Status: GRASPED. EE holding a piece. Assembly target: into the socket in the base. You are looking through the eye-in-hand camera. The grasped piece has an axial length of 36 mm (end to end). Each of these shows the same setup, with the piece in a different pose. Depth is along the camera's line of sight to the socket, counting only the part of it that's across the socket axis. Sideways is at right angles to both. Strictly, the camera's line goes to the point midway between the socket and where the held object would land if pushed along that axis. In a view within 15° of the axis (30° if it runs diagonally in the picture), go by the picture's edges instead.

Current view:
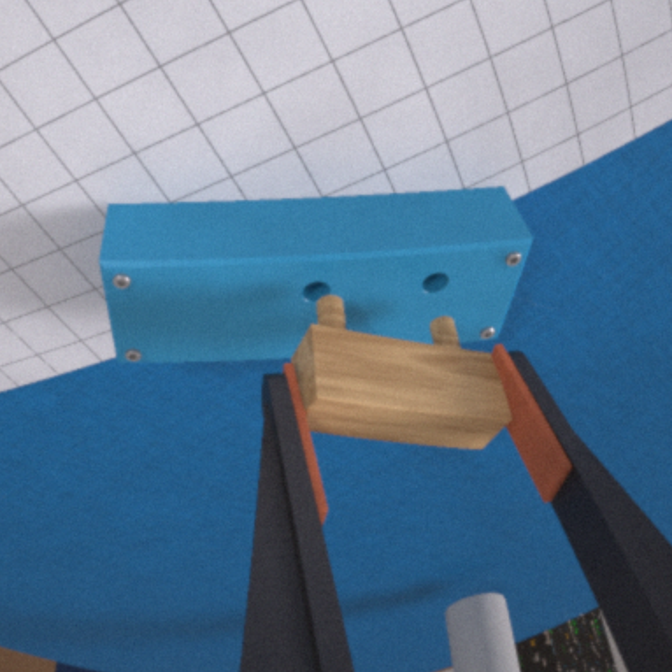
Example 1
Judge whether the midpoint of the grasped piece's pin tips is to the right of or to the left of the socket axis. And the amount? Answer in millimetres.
Right, 0.9 mm
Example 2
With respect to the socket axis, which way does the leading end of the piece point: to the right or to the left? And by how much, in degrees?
Right, 3 degrees
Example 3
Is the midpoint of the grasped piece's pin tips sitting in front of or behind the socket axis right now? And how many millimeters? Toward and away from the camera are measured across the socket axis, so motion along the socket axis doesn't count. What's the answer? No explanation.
Behind, 2.4 mm
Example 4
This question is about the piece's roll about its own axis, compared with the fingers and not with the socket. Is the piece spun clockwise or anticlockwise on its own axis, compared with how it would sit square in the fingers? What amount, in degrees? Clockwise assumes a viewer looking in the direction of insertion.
Clockwise, 12 degrees
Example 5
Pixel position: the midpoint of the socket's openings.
(376, 288)

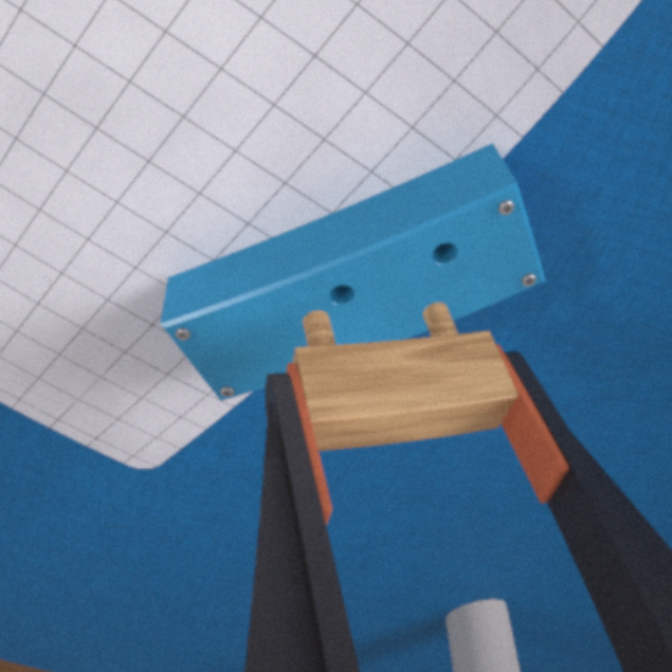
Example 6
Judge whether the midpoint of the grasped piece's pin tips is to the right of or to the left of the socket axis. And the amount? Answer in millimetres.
Left, 7.0 mm
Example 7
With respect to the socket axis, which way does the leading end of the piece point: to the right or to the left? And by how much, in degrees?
Left, 5 degrees
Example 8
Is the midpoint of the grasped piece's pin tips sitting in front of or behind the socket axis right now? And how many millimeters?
In front, 9.0 mm
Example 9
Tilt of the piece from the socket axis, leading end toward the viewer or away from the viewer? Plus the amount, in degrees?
Toward, 7 degrees
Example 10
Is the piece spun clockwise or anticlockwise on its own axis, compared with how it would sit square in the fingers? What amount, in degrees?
0 degrees
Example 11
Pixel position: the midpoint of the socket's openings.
(393, 275)

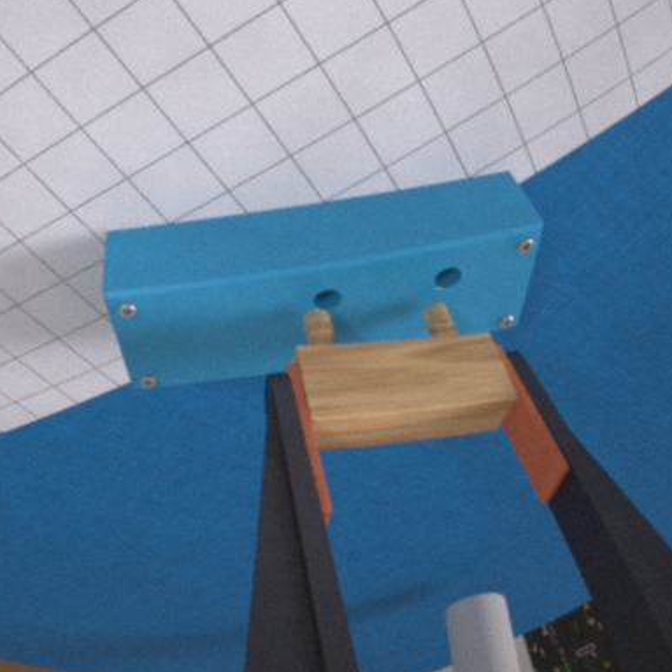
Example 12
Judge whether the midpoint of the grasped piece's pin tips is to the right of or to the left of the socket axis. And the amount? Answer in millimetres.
Left, 5.1 mm
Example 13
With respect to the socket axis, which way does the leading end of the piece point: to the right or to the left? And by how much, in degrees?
0 degrees
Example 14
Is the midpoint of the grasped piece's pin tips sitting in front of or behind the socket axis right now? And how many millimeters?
Behind, 3.5 mm
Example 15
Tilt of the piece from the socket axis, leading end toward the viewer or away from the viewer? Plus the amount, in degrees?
0 degrees
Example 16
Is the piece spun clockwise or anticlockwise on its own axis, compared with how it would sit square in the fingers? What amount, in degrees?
Clockwise, 1 degree
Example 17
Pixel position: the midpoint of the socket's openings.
(388, 290)

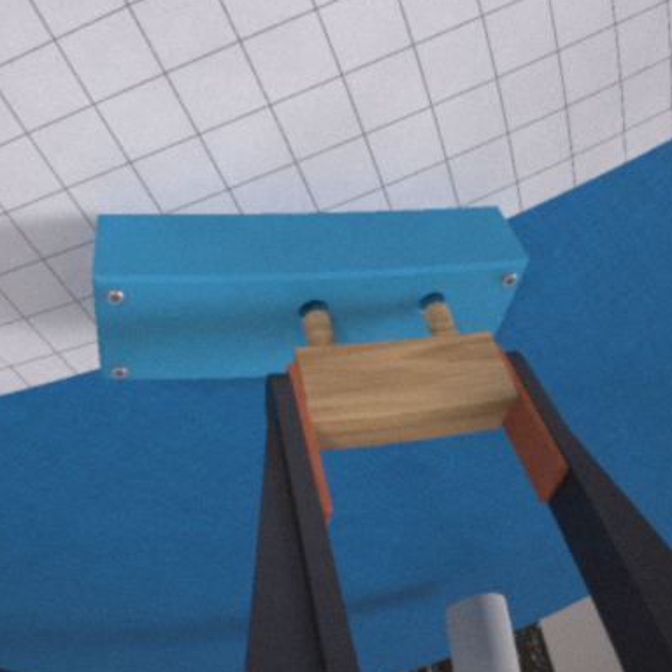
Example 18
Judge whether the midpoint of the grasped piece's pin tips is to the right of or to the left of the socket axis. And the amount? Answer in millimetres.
0.0 mm
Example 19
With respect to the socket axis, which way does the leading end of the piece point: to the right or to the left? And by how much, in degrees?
0 degrees
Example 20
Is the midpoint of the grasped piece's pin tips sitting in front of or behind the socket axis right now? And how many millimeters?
0.0 mm
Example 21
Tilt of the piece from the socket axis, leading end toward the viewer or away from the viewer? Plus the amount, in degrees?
0 degrees
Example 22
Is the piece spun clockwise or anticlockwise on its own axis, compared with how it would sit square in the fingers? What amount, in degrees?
0 degrees
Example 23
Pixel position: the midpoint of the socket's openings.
(374, 307)

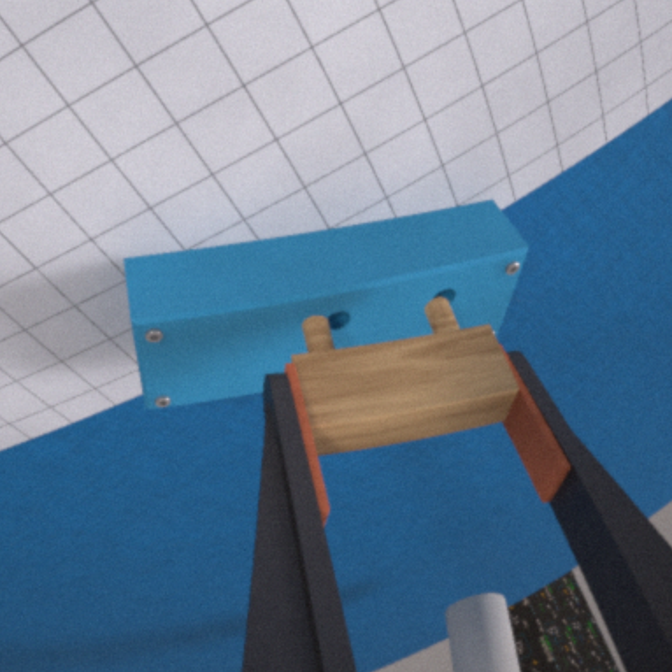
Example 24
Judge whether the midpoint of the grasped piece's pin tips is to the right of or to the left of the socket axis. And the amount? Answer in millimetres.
Left, 4.3 mm
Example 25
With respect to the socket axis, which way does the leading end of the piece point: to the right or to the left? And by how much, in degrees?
Right, 5 degrees
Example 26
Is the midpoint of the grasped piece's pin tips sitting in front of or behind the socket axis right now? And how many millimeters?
In front, 13.9 mm
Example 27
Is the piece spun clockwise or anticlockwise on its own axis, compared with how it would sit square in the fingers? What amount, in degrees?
Anticlockwise, 6 degrees
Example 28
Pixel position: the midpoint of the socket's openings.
(392, 310)

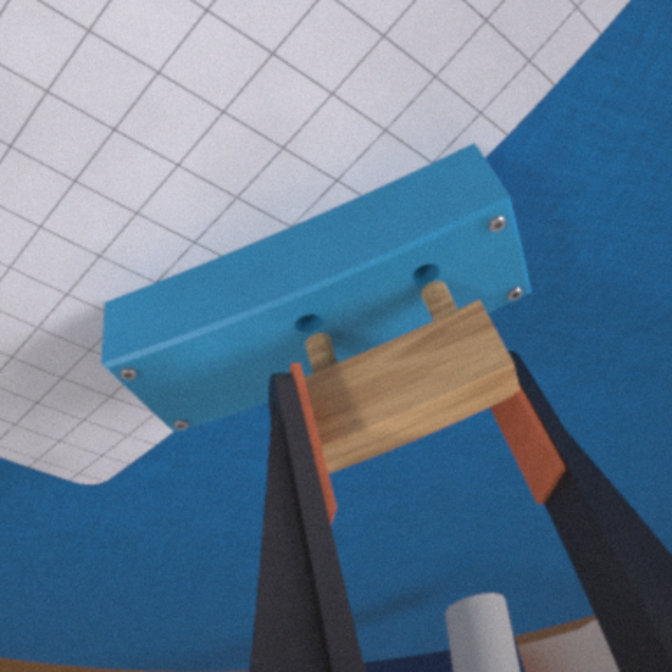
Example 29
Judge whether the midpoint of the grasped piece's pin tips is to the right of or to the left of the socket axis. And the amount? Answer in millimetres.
Right, 0.8 mm
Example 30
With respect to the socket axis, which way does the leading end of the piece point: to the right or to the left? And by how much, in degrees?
Left, 2 degrees
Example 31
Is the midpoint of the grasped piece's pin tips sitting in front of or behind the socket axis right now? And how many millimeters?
Behind, 4.3 mm
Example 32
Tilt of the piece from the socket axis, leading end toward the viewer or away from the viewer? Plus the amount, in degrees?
Away, 1 degree
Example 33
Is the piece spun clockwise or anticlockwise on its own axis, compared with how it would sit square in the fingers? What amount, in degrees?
Anticlockwise, 29 degrees
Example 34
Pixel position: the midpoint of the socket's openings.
(367, 300)

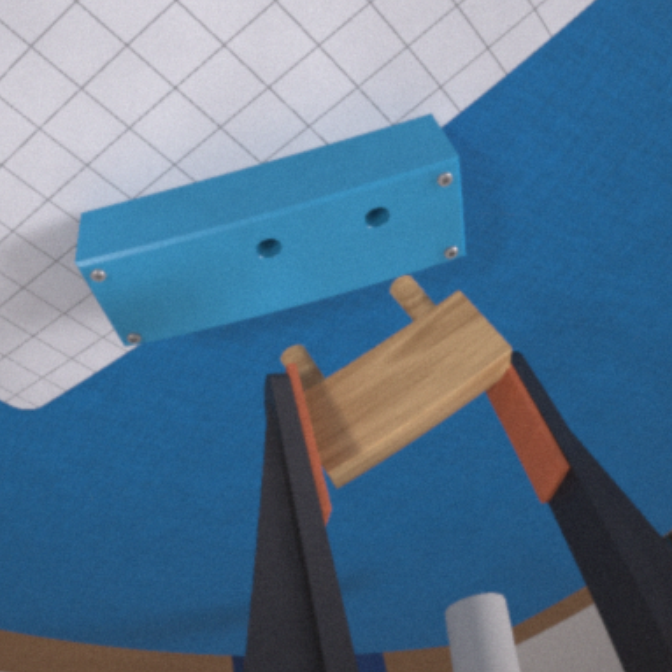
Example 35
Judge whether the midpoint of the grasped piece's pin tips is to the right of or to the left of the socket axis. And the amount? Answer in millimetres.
Left, 0.4 mm
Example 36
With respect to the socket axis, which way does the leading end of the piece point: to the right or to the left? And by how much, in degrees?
Left, 18 degrees
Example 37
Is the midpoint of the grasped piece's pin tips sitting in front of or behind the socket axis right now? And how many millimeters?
0.0 mm
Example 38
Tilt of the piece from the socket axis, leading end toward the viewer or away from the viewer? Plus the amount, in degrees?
Toward, 9 degrees
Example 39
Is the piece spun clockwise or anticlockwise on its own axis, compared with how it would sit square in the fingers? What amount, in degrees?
Anticlockwise, 23 degrees
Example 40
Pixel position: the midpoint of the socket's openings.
(323, 233)

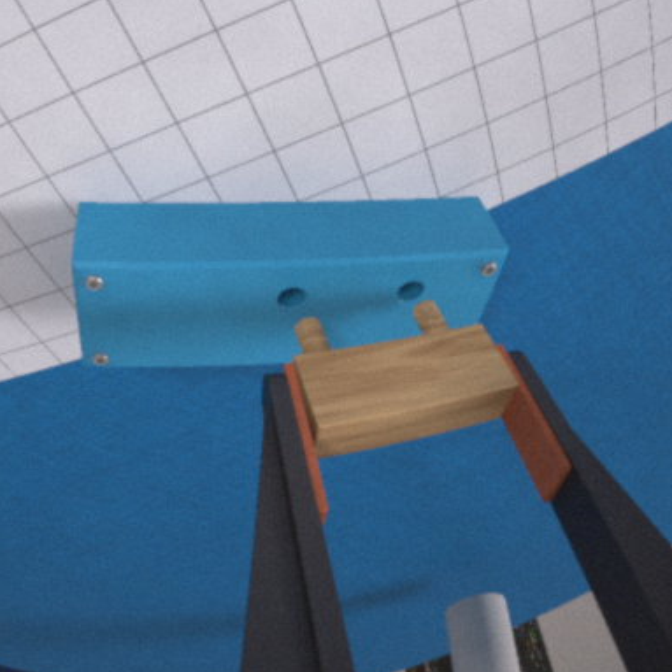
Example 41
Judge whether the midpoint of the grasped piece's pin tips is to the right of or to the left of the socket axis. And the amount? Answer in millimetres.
Right, 1.8 mm
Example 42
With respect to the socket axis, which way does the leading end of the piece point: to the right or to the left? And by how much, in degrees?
Left, 6 degrees
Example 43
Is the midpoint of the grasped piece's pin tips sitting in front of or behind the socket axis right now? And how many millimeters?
Behind, 2.6 mm
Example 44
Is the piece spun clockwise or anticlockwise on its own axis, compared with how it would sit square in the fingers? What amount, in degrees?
0 degrees
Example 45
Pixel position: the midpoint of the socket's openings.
(352, 295)
